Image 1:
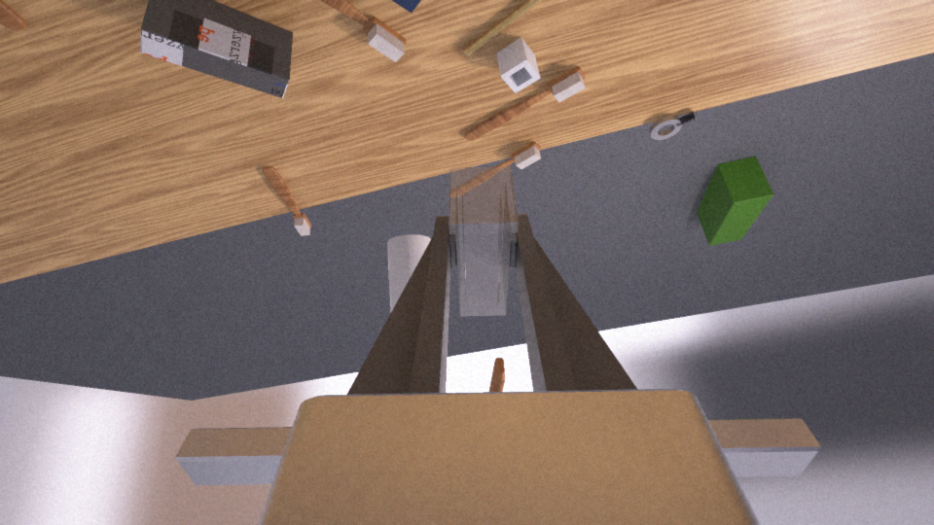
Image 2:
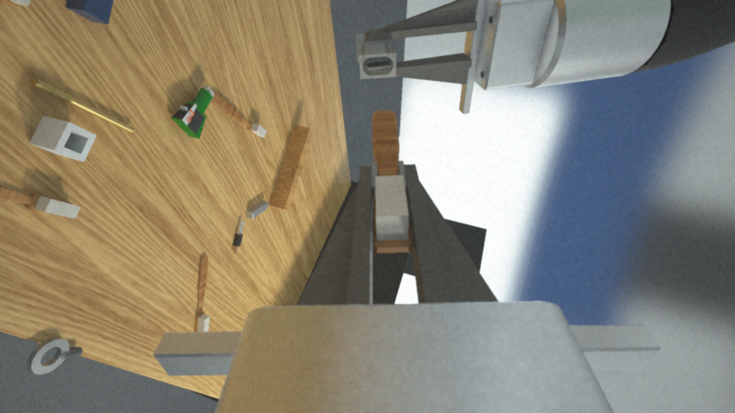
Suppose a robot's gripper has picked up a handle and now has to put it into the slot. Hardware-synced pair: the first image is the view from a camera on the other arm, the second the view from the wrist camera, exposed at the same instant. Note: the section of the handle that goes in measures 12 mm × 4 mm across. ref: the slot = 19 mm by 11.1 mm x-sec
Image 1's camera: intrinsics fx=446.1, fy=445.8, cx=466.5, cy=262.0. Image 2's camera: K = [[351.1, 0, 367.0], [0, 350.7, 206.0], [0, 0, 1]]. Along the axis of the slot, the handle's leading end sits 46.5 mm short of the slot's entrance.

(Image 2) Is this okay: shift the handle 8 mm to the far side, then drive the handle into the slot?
Not yet. That move goes the wrong way. Tilt the handle's tail end 5 degrees to the far side, pivoting on its leading end. Move the handle 8 mm to the near side. Then guide it straight in.
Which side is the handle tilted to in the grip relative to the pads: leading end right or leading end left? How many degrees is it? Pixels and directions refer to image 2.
0 degrees
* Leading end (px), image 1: (501, 365)
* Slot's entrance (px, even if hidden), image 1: (482, 289)
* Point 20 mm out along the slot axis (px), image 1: (482, 325)
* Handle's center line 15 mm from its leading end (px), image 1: (497, 382)
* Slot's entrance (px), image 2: (377, 66)
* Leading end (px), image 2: (383, 112)
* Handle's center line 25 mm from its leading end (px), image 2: (385, 132)
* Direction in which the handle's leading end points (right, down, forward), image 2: [0.01, -0.60, 0.80]
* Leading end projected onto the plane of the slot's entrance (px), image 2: (379, 78)
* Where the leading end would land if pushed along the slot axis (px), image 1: (505, 289)
